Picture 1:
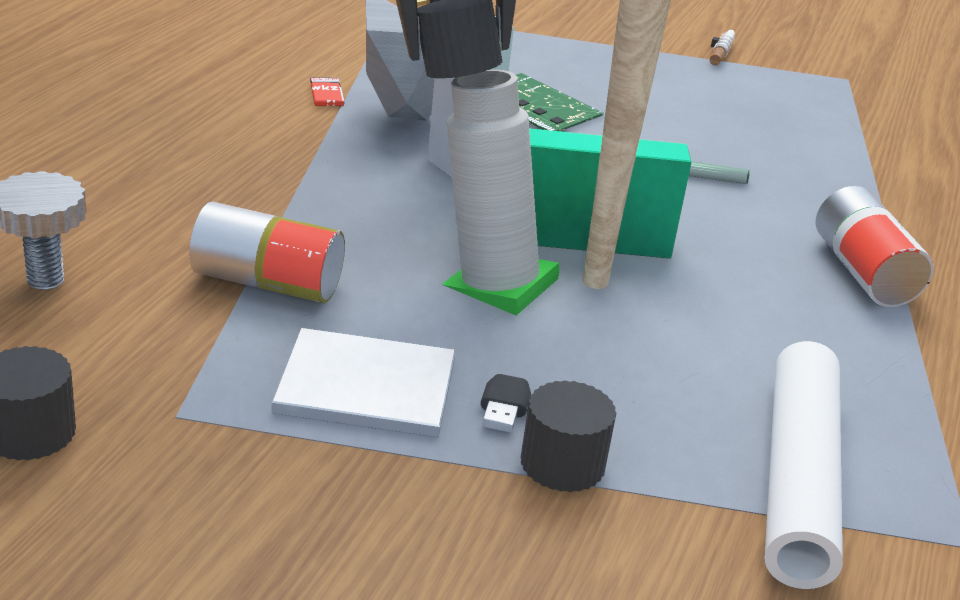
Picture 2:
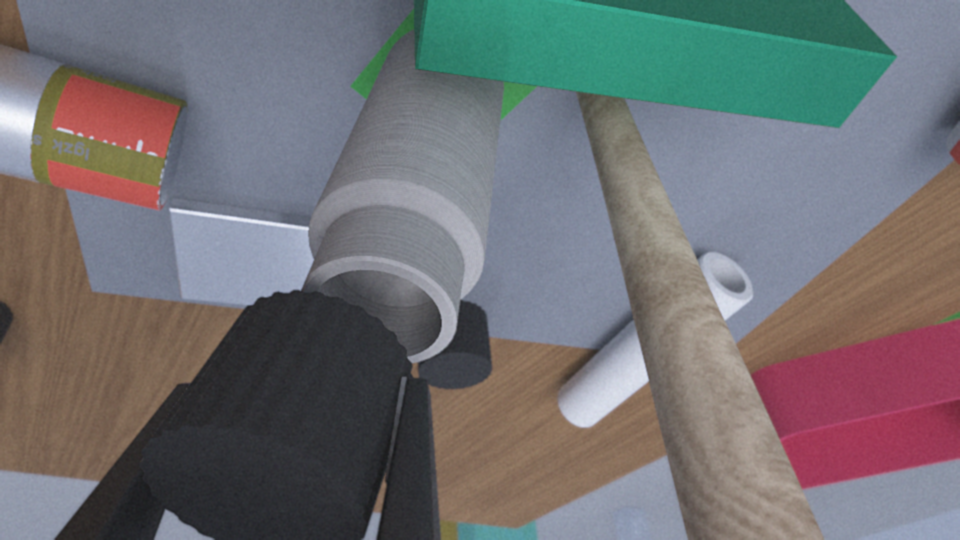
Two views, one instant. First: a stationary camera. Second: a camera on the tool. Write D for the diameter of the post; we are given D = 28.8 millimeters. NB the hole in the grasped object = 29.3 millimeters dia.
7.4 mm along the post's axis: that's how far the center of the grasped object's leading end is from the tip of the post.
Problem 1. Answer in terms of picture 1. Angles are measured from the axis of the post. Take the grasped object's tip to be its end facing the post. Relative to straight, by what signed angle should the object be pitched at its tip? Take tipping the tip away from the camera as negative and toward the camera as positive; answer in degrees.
-5°
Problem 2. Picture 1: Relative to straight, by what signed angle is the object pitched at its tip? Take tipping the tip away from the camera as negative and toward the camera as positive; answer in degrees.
+5°
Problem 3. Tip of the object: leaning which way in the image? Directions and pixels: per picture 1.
Right
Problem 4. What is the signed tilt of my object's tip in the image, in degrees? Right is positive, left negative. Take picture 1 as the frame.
5°
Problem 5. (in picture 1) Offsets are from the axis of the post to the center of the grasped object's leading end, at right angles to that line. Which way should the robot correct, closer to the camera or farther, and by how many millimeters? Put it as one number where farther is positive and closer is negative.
+6.0 mm
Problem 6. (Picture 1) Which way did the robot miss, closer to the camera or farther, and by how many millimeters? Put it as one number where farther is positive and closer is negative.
-6.0 mm
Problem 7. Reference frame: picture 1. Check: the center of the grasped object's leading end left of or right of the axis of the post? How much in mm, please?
7.9 mm left
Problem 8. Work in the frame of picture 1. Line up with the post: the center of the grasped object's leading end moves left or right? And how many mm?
7.9 mm right
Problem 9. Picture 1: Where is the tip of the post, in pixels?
(483, 79)
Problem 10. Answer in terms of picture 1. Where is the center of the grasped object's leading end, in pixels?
(464, 68)
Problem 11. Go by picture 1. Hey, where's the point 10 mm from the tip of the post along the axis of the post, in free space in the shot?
(482, 56)
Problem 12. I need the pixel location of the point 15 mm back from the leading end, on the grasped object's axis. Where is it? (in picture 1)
(458, 33)
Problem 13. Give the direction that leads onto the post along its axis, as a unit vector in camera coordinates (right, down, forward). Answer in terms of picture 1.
[0.09, 0.89, 0.45]
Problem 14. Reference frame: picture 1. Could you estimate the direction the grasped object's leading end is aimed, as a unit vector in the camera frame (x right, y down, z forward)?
[0.17, 0.92, 0.36]
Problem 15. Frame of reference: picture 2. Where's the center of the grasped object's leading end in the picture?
(323, 362)
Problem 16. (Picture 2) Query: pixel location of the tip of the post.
(377, 317)
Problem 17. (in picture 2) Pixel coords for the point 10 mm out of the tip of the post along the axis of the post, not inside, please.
(365, 360)
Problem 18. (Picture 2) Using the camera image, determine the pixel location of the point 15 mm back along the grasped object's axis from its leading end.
(289, 430)
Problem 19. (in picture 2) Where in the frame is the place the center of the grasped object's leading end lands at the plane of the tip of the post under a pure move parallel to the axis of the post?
(334, 331)
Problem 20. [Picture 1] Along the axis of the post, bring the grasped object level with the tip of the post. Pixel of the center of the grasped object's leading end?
(466, 84)
